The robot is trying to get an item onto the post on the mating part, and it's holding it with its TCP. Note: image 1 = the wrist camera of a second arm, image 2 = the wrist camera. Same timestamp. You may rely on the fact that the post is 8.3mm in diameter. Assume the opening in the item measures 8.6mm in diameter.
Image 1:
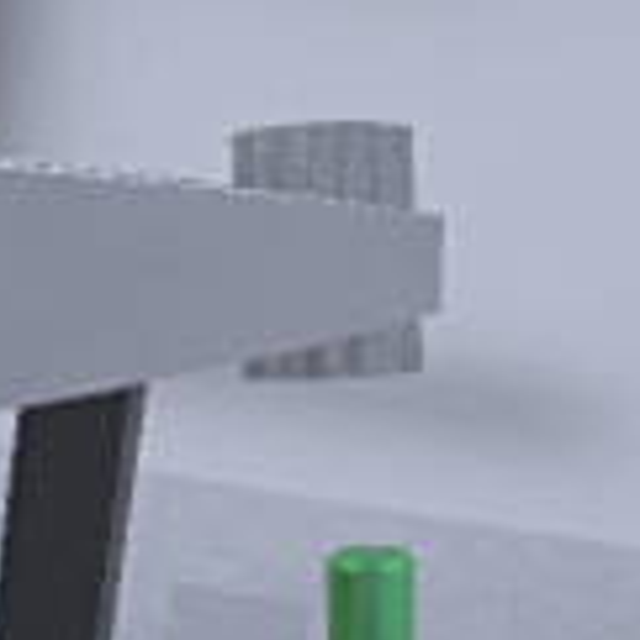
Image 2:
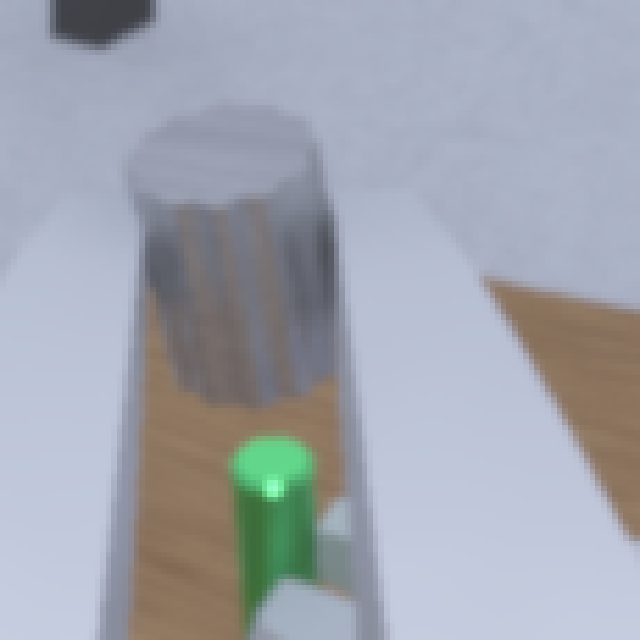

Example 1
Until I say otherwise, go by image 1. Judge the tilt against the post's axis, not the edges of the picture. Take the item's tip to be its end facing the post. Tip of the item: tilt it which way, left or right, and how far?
3° to the left
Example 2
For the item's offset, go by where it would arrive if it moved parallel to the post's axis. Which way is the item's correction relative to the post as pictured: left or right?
Right
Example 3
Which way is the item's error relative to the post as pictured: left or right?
Left
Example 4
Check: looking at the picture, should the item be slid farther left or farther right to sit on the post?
Farther right
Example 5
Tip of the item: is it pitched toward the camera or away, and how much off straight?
Toward, 5°
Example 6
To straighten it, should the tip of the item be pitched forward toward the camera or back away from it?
The tip should be pitched back away from the camera.
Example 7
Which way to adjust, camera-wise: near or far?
Far.
